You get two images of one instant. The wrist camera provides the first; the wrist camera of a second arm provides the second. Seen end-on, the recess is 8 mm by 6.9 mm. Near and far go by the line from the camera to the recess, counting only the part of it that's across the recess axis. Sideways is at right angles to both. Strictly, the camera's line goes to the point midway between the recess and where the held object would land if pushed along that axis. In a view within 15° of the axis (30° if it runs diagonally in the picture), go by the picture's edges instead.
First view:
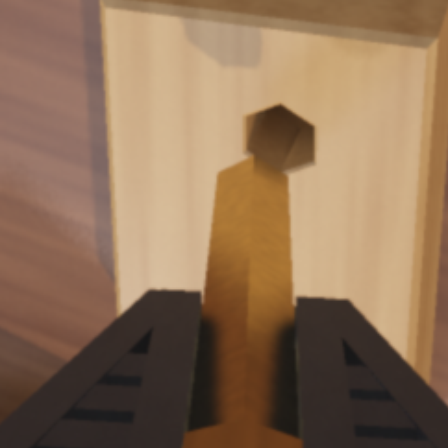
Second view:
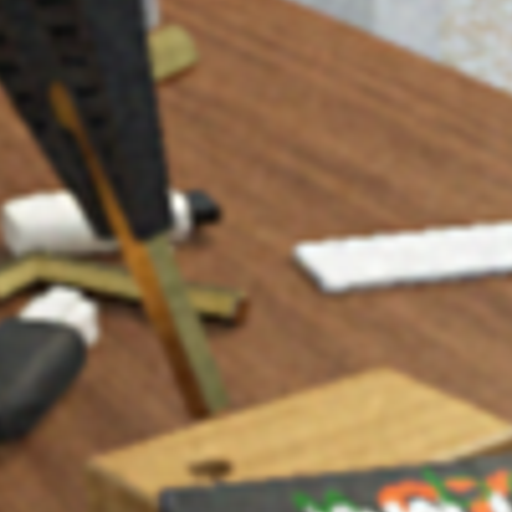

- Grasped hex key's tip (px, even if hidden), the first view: [252, 191]
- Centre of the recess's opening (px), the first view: [279, 140]
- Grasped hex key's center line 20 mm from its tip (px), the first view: [248, 283]
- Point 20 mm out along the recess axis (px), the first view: [219, 259]
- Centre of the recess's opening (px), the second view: [210, 468]
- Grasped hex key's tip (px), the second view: [210, 410]
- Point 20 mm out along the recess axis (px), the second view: [209, 344]
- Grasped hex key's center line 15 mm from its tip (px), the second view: [174, 319]
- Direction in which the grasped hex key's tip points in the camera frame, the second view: [0.34, 0.89, 0.31]
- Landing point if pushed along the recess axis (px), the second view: [211, 468]
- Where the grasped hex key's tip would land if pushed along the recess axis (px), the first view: [278, 139]
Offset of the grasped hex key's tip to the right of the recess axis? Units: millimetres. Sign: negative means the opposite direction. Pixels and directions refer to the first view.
-0.1
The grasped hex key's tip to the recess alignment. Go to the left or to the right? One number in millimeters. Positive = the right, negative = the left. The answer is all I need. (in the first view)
+0.1
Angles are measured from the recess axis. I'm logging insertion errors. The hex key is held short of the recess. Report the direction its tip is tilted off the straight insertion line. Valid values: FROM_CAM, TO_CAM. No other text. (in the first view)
FROM_CAM
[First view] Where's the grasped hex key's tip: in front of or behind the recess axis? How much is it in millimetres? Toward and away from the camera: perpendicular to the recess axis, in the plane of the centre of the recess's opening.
0.0 mm
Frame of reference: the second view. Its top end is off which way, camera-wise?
Away from the camera.
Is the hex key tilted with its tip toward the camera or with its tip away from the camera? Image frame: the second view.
It's tilted 4° with its tip toward the camera.
